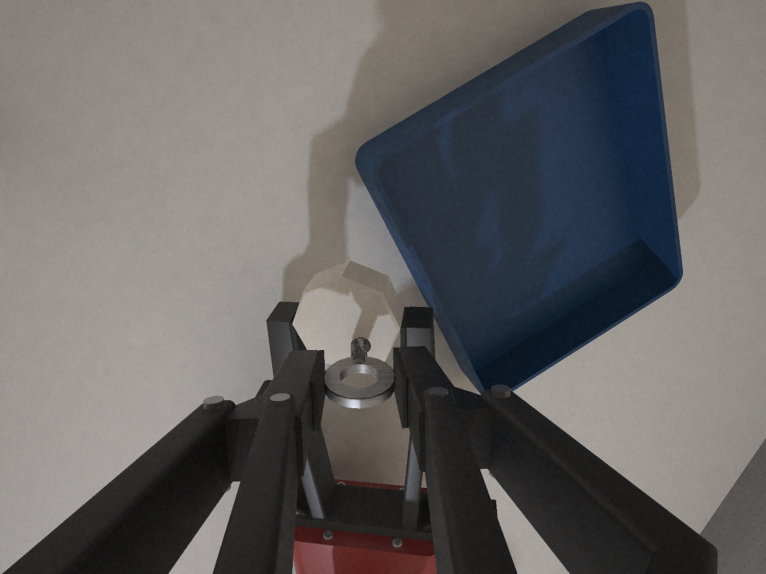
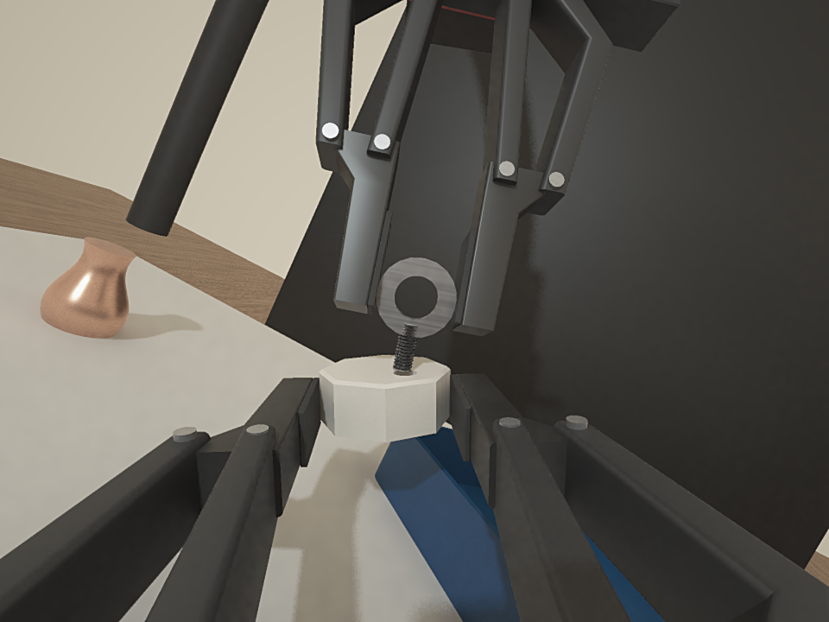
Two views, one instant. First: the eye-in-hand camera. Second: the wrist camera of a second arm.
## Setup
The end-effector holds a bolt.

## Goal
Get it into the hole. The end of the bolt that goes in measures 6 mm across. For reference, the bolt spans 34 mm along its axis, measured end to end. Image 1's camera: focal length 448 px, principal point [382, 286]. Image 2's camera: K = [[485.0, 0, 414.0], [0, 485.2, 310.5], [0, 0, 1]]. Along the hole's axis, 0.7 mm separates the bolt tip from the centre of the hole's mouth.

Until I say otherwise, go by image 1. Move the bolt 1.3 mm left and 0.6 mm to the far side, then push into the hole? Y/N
No. That move goes the wrong way. Tilt the bolt's tail end 11 deg left and 4 deg to the far side, pivoting on its tip. Shift the bolt 1.3 mm right and 0.6 mm to the far side. Then push it straight in.
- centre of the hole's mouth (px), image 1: [361, 345]
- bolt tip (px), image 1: [358, 343]
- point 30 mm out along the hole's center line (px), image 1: [344, 396]
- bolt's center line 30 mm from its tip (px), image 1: [359, 395]
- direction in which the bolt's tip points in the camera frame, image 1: [-0.06, -0.42, 0.90]
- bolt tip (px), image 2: [401, 369]
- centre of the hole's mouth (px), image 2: [405, 372]
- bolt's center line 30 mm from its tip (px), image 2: [421, 271]
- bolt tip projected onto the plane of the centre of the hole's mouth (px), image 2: [401, 372]
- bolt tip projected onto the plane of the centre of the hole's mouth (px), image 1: [358, 342]

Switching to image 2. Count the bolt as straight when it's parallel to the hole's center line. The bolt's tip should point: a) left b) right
b

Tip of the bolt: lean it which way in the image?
Right
